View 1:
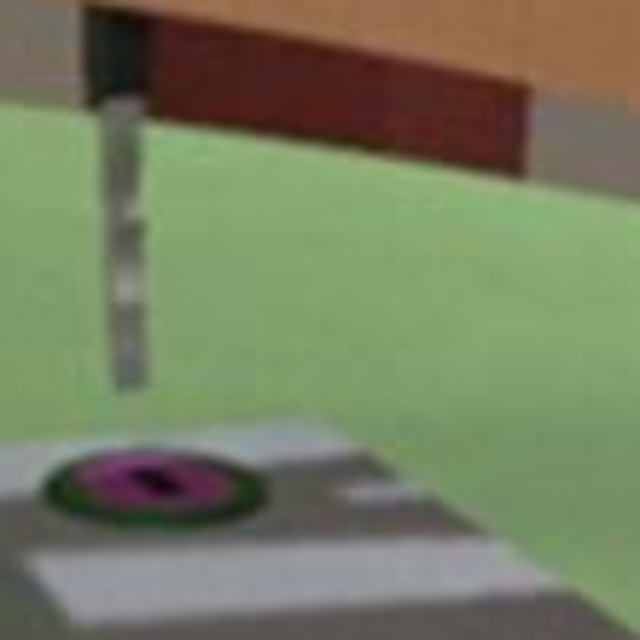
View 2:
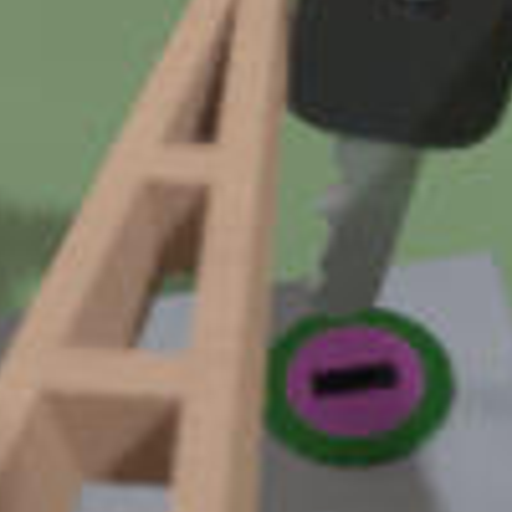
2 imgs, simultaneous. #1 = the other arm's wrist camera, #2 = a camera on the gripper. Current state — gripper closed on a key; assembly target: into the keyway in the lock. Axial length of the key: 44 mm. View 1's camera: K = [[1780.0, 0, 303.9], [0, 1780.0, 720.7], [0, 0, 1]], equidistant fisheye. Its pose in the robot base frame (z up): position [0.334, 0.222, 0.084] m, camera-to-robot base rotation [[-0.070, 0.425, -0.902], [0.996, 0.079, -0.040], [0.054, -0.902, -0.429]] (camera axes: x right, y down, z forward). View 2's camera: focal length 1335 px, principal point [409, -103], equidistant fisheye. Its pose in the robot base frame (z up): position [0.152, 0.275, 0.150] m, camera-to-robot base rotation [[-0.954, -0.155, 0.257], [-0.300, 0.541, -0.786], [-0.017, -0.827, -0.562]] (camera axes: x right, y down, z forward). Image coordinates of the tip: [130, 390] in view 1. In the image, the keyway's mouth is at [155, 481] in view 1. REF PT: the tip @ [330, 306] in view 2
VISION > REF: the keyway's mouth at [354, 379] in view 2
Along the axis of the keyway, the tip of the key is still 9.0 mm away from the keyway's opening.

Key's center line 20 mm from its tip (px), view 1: [120, 161]
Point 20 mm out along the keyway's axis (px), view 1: [161, 262]
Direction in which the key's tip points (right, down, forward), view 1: [0.04, 0.97, 0.22]
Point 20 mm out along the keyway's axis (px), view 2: [344, 256]
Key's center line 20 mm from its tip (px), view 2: [370, 167]
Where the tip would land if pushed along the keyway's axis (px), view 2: [336, 358]
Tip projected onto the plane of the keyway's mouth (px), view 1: [128, 489]

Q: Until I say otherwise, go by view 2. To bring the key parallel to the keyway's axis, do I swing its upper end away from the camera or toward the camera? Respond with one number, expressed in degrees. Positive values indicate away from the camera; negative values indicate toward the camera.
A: -1

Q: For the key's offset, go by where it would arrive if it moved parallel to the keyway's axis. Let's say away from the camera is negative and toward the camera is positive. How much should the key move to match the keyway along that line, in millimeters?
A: +3 mm

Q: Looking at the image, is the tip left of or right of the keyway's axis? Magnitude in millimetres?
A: 2 mm left

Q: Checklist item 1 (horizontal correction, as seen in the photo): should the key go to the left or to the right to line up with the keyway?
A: Right

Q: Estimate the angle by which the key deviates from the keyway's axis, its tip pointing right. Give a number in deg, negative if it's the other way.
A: -14

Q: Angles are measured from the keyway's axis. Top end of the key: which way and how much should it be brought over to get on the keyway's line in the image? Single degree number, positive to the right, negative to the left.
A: -14°

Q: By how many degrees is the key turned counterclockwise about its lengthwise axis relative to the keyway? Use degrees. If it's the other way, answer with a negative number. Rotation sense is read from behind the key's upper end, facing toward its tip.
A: -11
